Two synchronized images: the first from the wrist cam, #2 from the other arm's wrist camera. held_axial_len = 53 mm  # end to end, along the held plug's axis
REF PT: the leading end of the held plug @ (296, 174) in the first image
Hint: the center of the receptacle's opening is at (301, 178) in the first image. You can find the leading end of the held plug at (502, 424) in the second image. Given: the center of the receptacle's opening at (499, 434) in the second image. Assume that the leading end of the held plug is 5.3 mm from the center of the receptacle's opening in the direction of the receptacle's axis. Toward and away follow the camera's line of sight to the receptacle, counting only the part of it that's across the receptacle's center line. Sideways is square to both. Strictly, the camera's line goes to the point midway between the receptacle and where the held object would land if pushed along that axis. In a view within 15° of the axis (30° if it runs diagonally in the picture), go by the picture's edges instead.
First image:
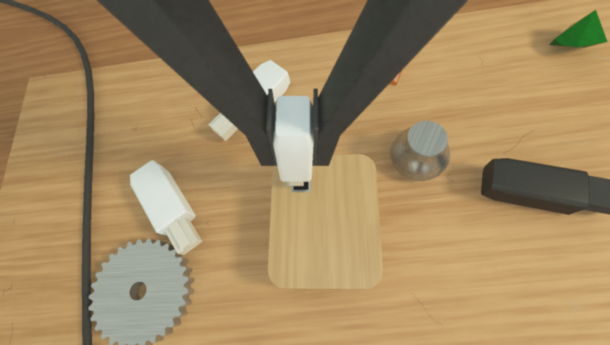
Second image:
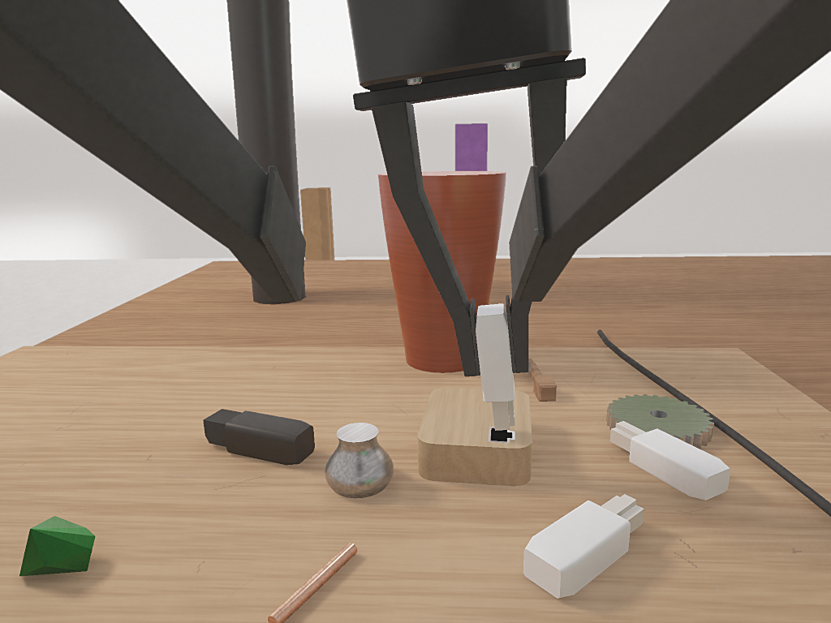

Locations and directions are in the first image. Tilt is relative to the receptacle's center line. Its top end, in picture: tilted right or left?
right
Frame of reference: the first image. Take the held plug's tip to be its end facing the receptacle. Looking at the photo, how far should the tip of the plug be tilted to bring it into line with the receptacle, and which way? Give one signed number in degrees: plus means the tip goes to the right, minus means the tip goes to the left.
7°
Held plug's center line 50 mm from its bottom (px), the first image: (293, 120)
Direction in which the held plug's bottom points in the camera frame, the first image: [0.00, 0.37, 0.93]
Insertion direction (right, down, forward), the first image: [0.11, 0.34, 0.93]
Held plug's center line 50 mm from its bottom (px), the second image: (491, 317)
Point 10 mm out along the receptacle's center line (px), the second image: (499, 414)
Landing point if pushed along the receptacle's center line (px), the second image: (502, 434)
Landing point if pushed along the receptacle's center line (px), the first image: (298, 178)
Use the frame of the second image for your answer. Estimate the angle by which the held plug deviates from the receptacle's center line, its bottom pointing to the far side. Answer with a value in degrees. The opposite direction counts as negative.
1
